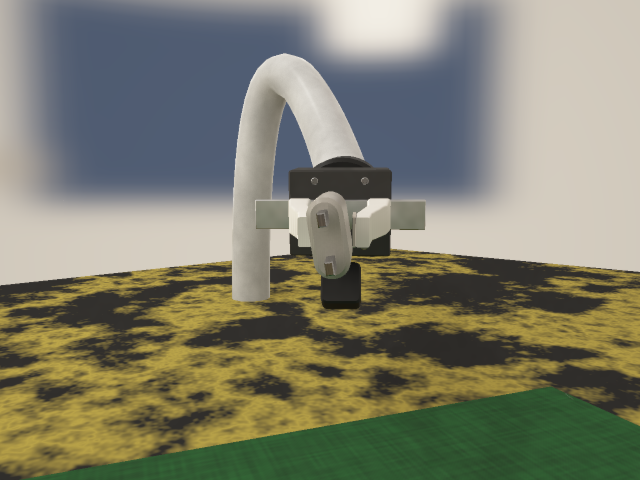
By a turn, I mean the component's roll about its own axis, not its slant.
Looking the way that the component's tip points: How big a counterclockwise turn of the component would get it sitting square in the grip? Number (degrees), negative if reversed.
9
